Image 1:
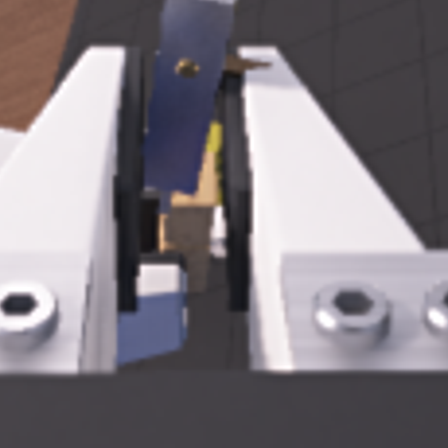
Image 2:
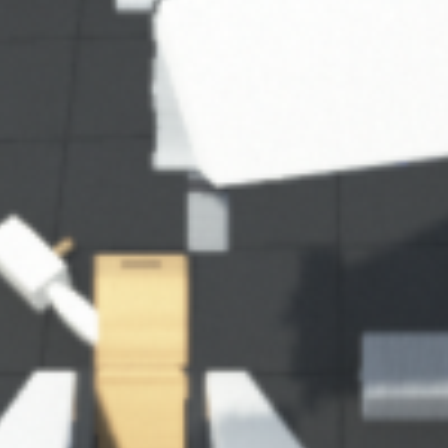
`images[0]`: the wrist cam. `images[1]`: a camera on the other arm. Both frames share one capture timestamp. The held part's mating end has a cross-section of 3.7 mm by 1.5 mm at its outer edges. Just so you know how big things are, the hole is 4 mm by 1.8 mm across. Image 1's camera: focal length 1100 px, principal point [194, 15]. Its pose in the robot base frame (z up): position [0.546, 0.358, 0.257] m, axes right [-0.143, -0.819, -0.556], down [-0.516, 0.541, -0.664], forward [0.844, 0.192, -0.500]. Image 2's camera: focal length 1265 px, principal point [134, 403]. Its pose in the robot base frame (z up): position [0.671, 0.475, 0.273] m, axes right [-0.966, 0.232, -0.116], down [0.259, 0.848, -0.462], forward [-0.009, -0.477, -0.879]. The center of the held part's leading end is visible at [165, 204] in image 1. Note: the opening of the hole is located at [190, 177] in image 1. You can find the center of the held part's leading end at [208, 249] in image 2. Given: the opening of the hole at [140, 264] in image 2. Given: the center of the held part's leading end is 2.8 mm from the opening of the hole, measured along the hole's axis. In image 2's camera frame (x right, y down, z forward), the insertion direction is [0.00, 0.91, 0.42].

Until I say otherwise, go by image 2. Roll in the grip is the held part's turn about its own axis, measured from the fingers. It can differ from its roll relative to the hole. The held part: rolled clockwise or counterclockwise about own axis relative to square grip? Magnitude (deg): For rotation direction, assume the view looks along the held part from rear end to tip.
Can't tell exactly from this view: somewhere between 23° clockwise and 12° counterclockwise. I'd look again from closer, or from another side.
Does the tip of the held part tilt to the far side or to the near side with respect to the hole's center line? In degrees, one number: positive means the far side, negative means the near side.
-4
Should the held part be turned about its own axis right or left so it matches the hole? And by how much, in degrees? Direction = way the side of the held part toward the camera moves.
Unclear from this view: probably between 9° left and 26° right. A closer look or another angle would help.
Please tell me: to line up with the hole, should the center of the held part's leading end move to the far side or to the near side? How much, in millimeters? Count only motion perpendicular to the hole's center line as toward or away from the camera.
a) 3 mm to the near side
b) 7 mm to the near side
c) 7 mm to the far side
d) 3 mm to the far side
d
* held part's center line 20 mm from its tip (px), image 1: [183, 105]
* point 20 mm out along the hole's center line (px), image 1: [200, 82]
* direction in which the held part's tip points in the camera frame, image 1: [-0.13, 0.72, 0.68]
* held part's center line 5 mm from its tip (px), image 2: [208, 200]
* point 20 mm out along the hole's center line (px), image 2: [141, 68]
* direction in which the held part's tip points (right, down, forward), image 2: [0.02, 0.93, 0.36]
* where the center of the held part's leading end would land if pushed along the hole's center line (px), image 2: [208, 276]
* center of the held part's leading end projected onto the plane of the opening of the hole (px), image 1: [164, 216]
